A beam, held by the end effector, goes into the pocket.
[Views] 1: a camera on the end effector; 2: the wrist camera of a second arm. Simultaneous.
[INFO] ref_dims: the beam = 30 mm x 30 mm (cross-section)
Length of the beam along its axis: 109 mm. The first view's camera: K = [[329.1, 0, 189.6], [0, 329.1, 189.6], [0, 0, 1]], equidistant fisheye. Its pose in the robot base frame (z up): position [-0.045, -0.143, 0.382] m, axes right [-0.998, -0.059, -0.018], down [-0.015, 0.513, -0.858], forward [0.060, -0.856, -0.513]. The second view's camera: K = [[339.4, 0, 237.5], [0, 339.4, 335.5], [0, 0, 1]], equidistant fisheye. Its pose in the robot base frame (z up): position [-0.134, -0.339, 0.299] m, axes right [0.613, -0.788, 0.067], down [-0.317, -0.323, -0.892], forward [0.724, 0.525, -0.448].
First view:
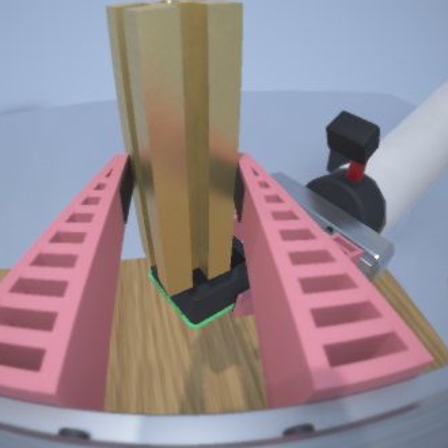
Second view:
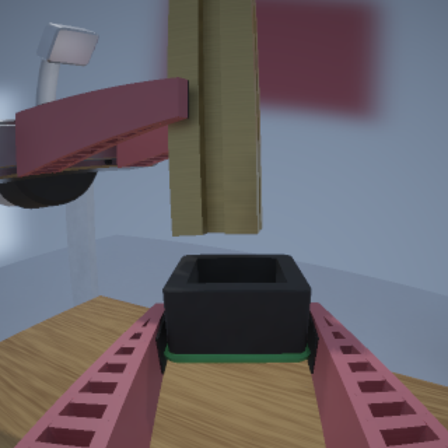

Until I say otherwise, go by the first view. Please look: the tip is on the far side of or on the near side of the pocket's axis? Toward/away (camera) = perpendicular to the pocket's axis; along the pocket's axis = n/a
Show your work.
The first view: tip at (185, 260), pocket at (205, 254)
The second view: tip at (221, 231), pocket at (237, 268)
Let g be the gap along the axis, d the offset away from the first view's camera, and s the offset to the right in the first view
s ≈ -9.9 mm
In the first view it looks -3.9 mm out along the axis: 0.71 g + 0.7 d + 0.03 s = -3.9
In the second view it looks 14.6 mm out along the axis: 0.96 g - 0.17 d - 0.22 s = 14.6
Solving: g = 10.2 mm, d = -15.5 mm
Answer: near side

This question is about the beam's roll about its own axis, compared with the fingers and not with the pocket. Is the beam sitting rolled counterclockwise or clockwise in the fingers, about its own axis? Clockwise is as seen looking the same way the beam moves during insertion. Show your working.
Across its tip, its midline runs from (155, 272) to (213, 248)
Square in the fingers, that would run from (152, 261) to (217, 259)
So it's rolled about 26° counterclockwise
Answer: counterclockwise

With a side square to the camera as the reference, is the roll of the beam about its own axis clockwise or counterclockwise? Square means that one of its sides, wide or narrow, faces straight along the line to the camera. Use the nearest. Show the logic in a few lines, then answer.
Across its tip, its midline runs from (155, 272) to (213, 248)
Square to the camera, that would run from (152, 262) to (217, 258)
So it's rolled about 24° counterclockwise
Answer: counterclockwise

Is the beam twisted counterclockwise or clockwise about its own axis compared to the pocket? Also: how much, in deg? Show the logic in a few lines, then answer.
Across its tip, its midline runs from (155, 272) to (213, 248)
Matched to the pocket, that would run from (157, 275) to (210, 246)
So it's rolled about 7° clockwise
Answer: 7° clockwise

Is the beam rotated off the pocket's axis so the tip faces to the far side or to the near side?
far side

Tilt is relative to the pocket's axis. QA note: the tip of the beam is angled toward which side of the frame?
Right
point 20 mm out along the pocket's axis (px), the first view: (208, 224)
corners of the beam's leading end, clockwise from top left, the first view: (143, 250), (198, 229), (229, 270), (169, 296)
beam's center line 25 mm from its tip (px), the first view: (182, 221)
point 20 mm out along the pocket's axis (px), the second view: (236, 211)
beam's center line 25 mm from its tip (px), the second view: (219, 167)
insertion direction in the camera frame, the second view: [0.00, 0.89, 0.46]
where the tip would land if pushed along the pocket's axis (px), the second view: (221, 256)
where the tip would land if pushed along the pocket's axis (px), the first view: (184, 275)

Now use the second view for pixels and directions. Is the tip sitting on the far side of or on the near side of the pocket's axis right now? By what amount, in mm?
17.4 mm to the far side

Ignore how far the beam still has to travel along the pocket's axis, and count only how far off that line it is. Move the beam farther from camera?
No
